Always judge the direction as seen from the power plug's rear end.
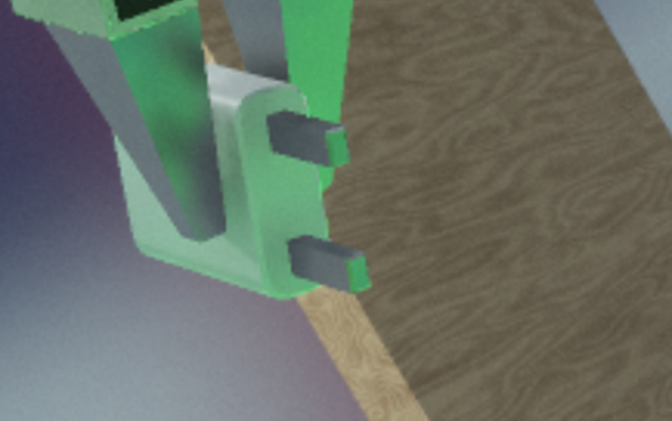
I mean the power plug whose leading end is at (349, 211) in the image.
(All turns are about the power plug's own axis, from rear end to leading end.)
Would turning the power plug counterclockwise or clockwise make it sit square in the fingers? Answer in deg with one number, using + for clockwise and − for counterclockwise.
4.8
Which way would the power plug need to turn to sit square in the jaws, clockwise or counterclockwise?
Clockwise
